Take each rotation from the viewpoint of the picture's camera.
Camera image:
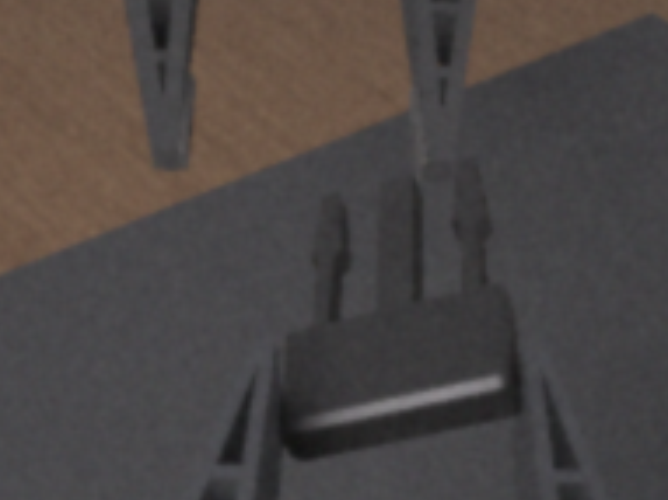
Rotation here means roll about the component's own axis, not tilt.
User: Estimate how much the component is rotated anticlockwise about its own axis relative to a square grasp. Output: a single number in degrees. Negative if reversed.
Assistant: 19
